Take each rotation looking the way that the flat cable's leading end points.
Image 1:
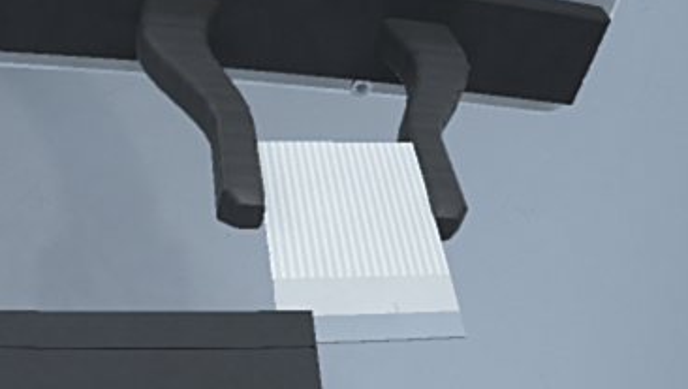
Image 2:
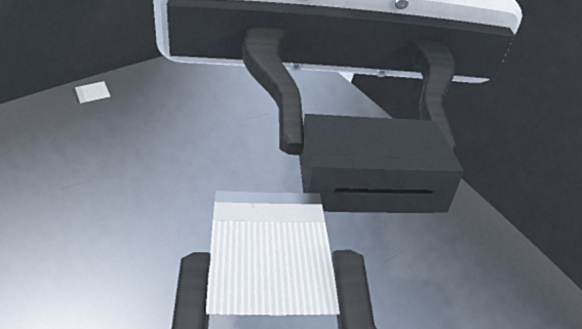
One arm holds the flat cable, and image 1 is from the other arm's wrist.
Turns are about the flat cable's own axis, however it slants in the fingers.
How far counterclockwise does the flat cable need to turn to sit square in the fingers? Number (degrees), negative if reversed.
4

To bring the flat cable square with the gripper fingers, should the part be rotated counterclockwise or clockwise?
Counterclockwise
